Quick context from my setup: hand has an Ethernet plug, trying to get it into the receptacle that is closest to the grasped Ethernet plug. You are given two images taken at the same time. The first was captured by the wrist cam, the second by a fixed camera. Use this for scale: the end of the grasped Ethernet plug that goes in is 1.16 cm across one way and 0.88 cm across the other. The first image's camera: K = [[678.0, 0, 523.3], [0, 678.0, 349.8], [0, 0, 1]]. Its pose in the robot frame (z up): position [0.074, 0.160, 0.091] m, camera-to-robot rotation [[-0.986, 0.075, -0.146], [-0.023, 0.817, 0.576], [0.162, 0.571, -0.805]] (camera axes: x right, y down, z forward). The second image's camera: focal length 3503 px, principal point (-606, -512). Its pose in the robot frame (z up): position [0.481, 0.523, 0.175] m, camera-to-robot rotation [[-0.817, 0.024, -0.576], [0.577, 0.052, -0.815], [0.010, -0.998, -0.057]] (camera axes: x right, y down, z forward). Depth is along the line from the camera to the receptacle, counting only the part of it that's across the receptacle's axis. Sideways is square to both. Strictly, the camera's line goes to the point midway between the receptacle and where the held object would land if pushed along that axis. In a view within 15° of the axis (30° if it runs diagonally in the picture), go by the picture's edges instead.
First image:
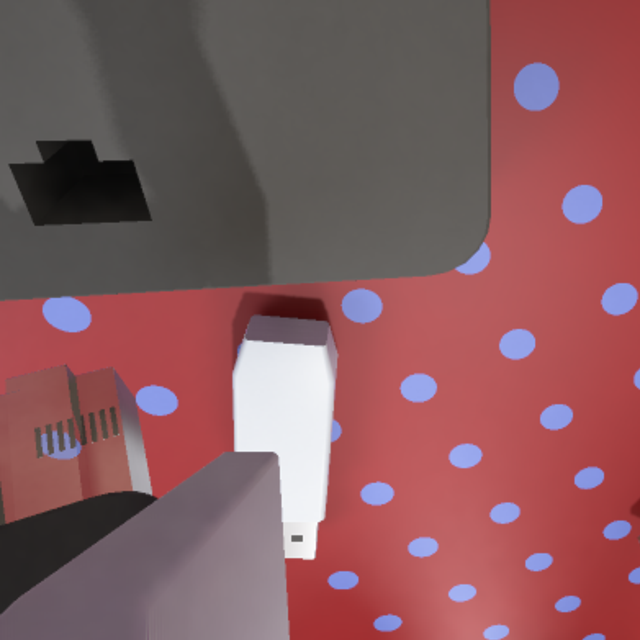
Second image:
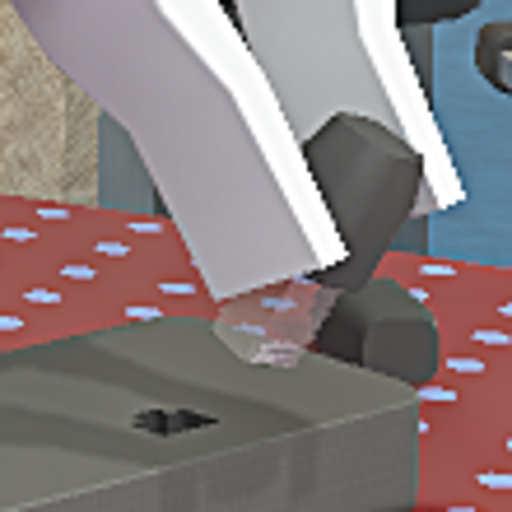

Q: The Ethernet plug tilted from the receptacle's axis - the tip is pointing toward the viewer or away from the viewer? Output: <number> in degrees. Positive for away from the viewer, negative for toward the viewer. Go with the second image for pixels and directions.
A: 3
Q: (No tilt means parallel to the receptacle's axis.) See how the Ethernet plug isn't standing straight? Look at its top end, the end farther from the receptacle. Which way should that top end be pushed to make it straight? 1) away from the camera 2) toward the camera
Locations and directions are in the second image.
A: 1
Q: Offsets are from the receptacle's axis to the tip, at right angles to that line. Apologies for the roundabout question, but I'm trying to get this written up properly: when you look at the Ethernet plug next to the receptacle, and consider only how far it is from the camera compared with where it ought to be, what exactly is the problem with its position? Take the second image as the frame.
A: It's too close to the camera
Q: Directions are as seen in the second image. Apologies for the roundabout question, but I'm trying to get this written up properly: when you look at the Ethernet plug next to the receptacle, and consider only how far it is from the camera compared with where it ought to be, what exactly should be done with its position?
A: Move it farther from the camera
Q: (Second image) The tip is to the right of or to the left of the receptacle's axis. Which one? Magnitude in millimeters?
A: 10 mm right
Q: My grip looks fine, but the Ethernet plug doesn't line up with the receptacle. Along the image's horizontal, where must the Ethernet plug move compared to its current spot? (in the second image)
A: To the left of it.
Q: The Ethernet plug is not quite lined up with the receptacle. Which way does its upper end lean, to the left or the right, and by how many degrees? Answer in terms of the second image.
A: To the right, 28°
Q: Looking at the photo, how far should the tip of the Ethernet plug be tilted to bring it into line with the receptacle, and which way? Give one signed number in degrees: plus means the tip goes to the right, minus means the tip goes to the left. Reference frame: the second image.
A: 28°
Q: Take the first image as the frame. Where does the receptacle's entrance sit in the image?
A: (83, 193)
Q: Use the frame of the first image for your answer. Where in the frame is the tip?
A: (61, 398)
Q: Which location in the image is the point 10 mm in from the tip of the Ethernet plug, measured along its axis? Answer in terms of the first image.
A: (71, 486)
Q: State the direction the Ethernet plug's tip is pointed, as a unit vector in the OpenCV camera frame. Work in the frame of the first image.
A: [-0.41, -0.79, 0.45]
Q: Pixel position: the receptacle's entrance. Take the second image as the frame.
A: (173, 422)
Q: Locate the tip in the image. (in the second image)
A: (251, 350)
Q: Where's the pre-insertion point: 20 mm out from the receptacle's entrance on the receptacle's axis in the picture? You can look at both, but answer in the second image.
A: (176, 283)
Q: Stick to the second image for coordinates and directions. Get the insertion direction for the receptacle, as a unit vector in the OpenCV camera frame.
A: [-0.01, 1.00, 0.06]
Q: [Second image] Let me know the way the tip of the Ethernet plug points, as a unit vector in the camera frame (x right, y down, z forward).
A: [-0.45, 0.87, 0.20]
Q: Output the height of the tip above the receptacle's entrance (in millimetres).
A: 15
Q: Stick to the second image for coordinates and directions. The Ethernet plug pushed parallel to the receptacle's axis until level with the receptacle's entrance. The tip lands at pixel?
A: (248, 456)
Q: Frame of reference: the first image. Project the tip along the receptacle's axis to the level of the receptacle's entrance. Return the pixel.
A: (109, 319)
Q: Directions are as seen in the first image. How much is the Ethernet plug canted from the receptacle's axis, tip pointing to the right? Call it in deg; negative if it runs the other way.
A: -27
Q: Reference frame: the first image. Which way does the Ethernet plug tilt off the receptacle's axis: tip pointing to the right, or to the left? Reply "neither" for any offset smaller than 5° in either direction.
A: Left
